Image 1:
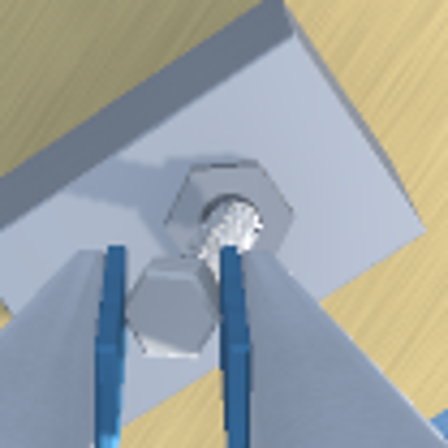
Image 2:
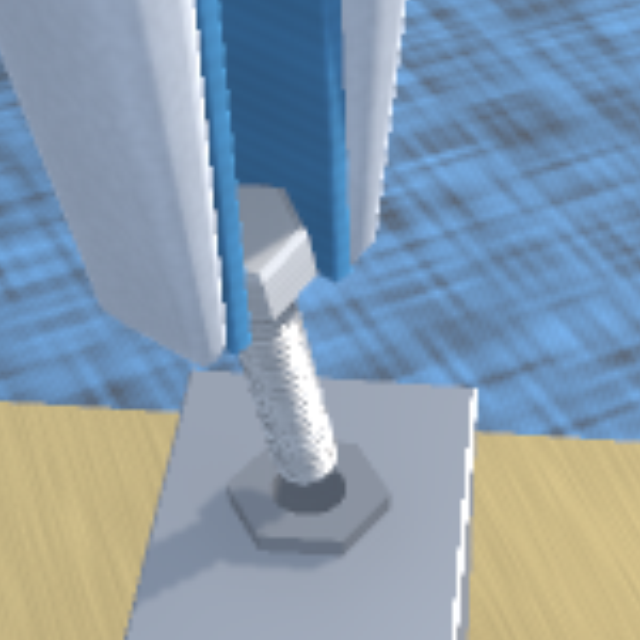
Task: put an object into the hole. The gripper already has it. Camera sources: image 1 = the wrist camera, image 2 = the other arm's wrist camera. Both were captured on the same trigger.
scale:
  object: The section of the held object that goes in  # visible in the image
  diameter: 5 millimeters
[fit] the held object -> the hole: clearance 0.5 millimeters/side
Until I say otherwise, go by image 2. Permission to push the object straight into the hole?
Not yet. Tilt the object's back end 8° right and 13° away from the camera, pivoting on its tip. Shift the object 1 mm towards the camera. Then slide it straight in.
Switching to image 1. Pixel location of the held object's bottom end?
[235, 224]
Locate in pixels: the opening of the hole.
[229, 222]
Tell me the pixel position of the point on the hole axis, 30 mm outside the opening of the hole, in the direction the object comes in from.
[240, 317]
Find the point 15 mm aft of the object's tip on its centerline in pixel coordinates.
[197, 276]
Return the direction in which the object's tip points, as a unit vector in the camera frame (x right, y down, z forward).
[0.27, -0.29, 0.92]
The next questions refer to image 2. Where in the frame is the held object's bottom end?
[306, 458]
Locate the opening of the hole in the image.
[308, 488]
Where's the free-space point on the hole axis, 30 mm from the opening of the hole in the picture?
[283, 131]
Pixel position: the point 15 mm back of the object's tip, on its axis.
[268, 331]
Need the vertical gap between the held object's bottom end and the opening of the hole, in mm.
2
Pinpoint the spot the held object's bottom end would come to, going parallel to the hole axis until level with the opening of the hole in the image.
[307, 482]
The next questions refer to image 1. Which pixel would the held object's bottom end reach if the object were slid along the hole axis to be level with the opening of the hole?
[235, 217]
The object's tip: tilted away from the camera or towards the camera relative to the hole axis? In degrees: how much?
2° towards
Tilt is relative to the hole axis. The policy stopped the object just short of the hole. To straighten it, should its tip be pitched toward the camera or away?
Its tip should be pitched away from the camera.
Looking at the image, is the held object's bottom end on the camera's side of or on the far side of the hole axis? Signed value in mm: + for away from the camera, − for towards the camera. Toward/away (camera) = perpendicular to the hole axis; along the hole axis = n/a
0
